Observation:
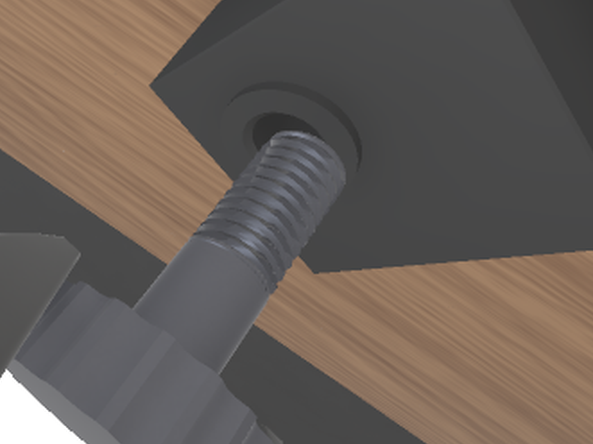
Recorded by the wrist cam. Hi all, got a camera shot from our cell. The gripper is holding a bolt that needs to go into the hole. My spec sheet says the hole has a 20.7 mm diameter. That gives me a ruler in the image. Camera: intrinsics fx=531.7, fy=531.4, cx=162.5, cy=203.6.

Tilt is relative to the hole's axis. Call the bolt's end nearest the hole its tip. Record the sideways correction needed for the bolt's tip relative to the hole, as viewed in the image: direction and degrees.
Left, 6°
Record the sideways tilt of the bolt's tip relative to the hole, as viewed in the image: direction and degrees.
Right, 6°
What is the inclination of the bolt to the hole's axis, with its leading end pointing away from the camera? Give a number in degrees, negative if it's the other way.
-2
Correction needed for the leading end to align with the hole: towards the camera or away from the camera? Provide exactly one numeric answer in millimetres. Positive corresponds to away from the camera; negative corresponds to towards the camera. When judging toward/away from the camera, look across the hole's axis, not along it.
17.1
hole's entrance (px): [284, 148]
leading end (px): [305, 163]
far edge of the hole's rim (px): [273, 170]
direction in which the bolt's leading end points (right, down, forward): [0.59, -0.67, 0.45]
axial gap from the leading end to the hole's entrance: 16.6 mm
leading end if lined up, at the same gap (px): [260, 192]
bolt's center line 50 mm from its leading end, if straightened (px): [205, 353]
